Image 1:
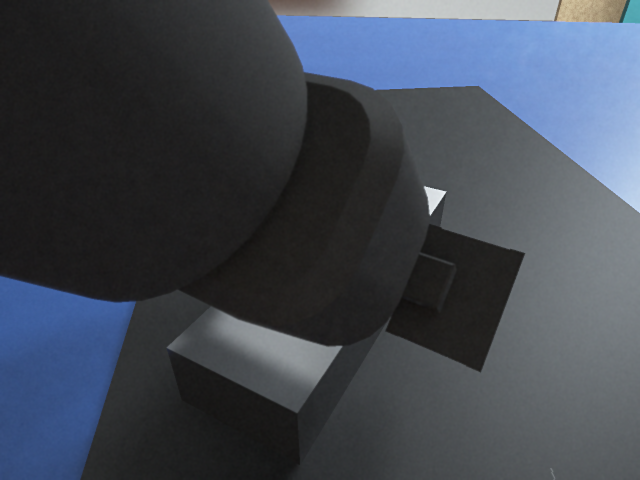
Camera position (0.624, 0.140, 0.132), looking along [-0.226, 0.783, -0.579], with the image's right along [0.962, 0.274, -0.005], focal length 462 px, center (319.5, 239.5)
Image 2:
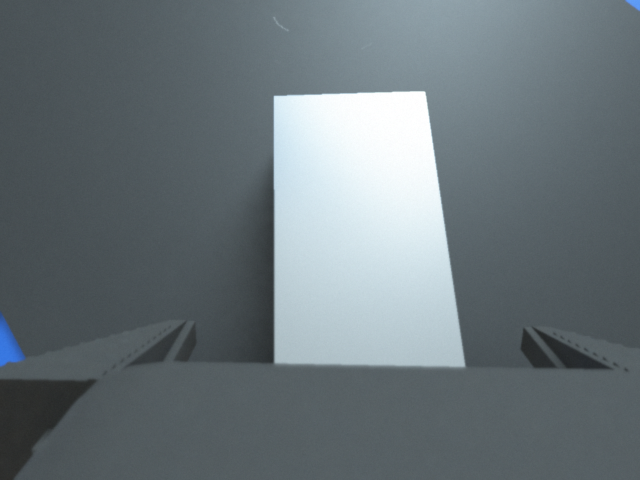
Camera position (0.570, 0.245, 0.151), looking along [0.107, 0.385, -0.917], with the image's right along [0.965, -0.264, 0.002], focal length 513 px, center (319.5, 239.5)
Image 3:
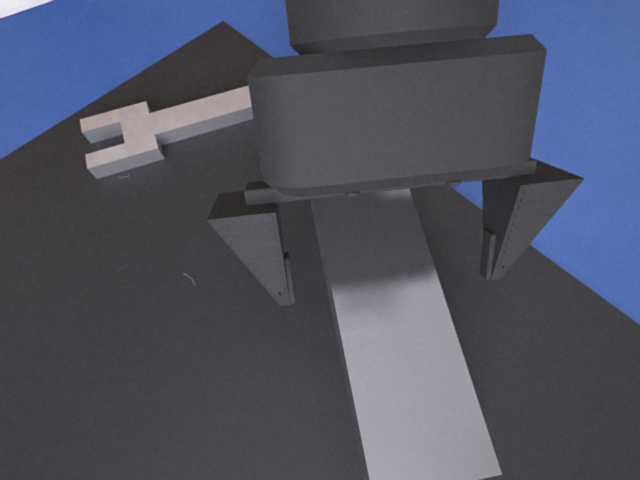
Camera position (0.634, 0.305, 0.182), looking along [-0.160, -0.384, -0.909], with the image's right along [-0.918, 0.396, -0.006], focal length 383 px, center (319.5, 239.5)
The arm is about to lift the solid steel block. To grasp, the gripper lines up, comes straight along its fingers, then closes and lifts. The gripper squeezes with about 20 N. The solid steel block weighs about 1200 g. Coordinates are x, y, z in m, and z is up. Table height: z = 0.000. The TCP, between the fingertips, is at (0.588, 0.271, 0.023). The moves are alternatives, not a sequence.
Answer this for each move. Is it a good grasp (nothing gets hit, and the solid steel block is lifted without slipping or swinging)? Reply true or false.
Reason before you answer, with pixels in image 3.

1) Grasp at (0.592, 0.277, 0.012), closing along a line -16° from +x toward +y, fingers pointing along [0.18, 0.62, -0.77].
Open fingertips: (293, 322) and (473, 299)
Their height above the table: 0.012 m
Way in: clear.
The fingers overlap it by 0.020 m from their tips.
Width at the pads: 0.046 m
Once gripped, the pads press on it head-on.
Weight: about 1200 g
Center of mass: (385, 310)
The pads can hold that.
Answer: true

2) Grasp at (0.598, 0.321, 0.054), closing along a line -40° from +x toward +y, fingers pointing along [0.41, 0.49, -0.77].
Open fingertips: (322, 374) and (593, 459)
Their height above the table: 0.054 m
Way in: clear.
Between the pads: nothing. They close 0.035 m short of it.
Answer: false

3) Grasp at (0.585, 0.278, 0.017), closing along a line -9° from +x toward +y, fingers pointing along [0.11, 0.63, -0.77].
Open fingertips: (310, 325) and (487, 281)
Their height above the table: 0.017 m
Way in: clear.
The fingers overlap it by 0.014 m from their tips.
Width at the pads: 0.046 m
Once gripped, the pads press on it head-on.
Weight: about 1200 g
Center of mass: (385, 310)
The pads can hold that.
Answer: true

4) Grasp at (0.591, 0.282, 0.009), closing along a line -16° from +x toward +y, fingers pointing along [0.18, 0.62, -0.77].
Open fingertips: (299, 333) and (478, 310)
Their height above the table: 0.009 m
Way in: clear.
The fingers overlap it by 0.024 m from their tips.
Width at the pads: 0.046 m
Once gripped, the pads press on it head-on.
Weight: about 1200 g
Center of mass: (385, 310)
The pads can hold that.
Answer: true

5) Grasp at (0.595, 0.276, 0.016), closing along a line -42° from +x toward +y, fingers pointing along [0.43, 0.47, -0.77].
Open fingertips: (290, 280) and (470, 339)
Their height above the table: 0.016 m
Way in: clear.
The fingers overlap it by 0.016 m from their tips.
They meet a corner or a slope.
That's too steep for friction to hold.
Answer: false

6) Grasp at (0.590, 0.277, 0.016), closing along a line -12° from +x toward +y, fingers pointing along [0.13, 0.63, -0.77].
Open fingertips: (296, 325) and (476, 287)
Their height above the table: 0.016 m
Way in: clear.
The fingers overlap it by 0.015 m from their tips.
Width at the pads: 0.046 m
Once gripped, the pads press on it head-on.
Weight: about 1200 g
Center of mass: (385, 310)
The pads can hold that.
Answer: true
